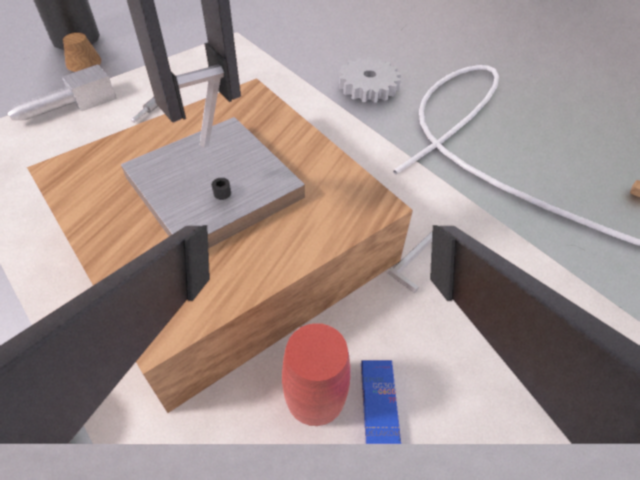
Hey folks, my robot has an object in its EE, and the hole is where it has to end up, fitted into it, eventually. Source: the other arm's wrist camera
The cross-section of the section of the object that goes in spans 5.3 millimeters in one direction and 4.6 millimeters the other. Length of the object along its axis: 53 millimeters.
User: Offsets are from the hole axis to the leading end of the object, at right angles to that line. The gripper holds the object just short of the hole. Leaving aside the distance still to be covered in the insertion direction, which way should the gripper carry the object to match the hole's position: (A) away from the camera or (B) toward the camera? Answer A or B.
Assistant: B
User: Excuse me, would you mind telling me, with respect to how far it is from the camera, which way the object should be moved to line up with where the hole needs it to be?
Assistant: Nearer the camera
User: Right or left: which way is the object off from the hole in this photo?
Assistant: It's off to the left.
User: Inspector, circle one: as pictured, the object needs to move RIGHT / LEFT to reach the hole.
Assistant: Right
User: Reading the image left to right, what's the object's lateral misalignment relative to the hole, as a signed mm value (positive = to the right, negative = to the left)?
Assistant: -4.0 mm
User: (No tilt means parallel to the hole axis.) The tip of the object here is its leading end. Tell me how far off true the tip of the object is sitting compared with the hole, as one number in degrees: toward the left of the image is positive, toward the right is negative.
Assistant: 12°
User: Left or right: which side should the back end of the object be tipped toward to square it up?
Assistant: Left
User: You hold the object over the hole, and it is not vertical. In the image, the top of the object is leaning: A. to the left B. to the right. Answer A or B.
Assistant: B
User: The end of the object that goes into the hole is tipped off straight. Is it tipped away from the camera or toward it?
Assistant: away
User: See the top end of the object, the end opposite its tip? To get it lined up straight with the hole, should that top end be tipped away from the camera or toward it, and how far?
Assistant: Away from the camera, 17 degrees.
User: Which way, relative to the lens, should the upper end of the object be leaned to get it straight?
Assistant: Away from the lens
